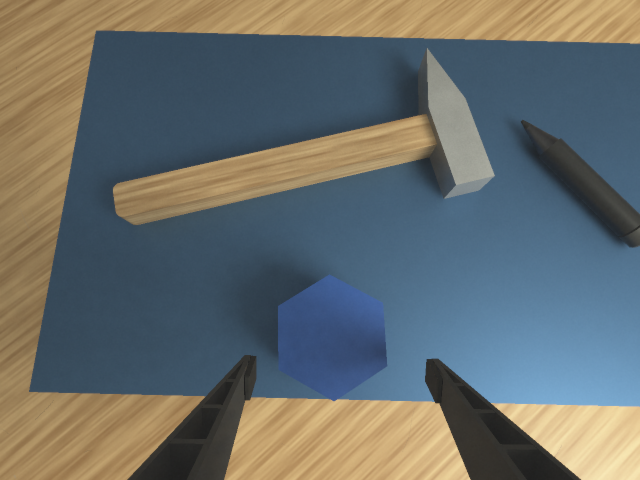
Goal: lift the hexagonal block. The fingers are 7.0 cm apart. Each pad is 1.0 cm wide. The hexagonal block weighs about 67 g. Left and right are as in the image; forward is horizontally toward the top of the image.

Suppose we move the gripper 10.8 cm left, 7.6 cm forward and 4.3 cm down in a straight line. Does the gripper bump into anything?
Yes
